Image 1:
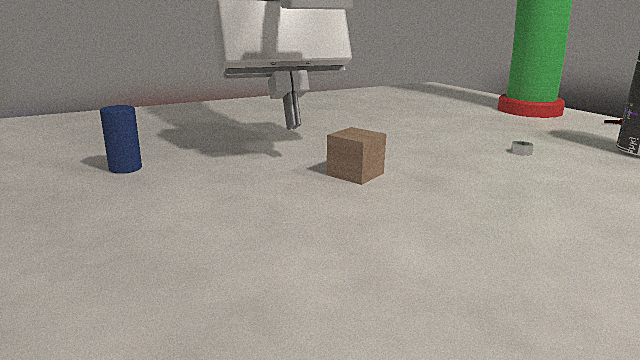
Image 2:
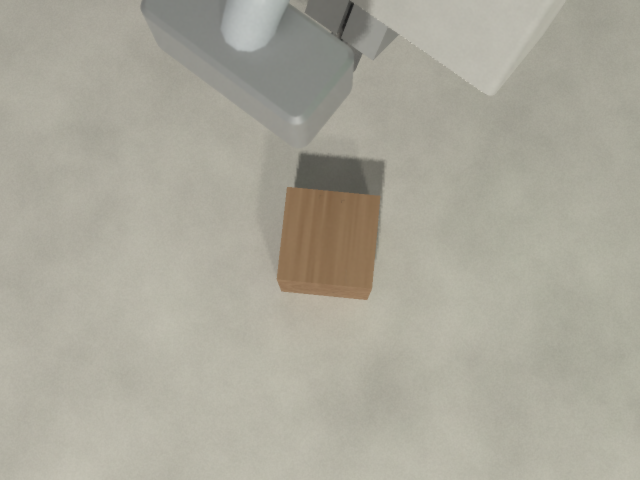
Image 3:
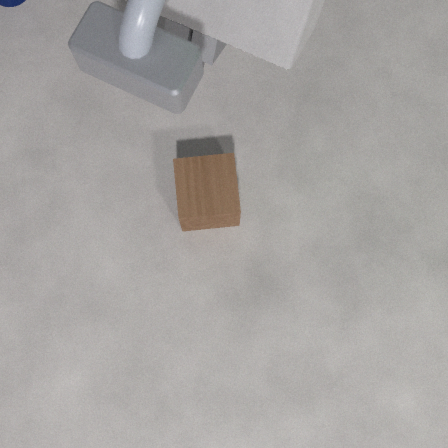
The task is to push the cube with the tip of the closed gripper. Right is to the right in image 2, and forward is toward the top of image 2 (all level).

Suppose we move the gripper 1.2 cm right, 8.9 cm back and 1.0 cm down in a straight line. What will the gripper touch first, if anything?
The cube
